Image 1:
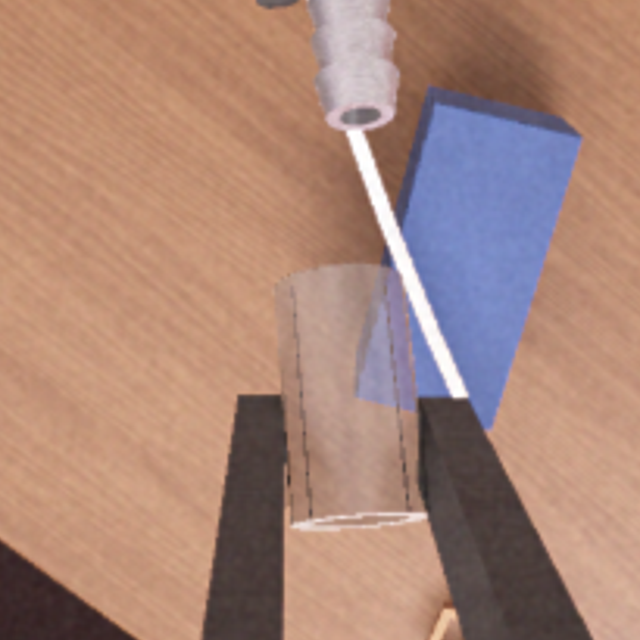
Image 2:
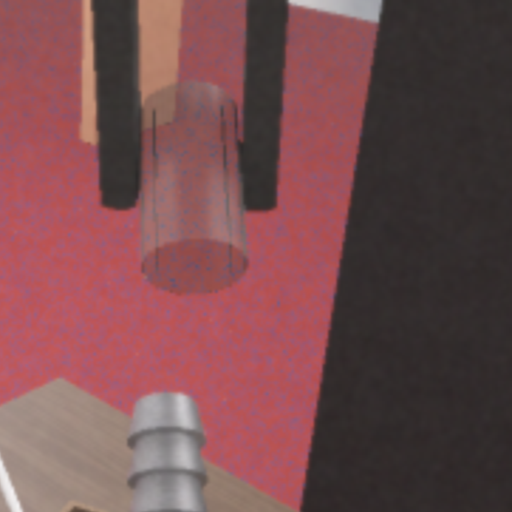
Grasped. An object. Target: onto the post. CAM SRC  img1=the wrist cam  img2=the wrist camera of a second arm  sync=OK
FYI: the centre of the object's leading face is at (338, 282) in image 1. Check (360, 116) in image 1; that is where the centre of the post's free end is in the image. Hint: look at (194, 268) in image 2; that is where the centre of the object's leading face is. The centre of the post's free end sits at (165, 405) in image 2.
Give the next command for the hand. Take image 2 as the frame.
Move the object 5 mm to the left. Then guide it straight on.
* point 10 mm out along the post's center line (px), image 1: (367, 180)
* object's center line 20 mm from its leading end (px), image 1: (351, 427)
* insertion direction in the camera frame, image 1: [-0.07, -0.95, 0.31]
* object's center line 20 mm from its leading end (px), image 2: (190, 170)
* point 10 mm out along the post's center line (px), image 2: (164, 349)
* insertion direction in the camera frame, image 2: [0.00, 0.90, -0.43]
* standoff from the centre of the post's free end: 25 mm
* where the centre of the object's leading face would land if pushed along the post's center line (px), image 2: (199, 404)
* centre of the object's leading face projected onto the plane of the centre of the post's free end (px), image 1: (323, 118)
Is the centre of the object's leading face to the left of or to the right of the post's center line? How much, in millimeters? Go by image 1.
left, 5 mm
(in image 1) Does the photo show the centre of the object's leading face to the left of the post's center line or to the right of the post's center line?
left
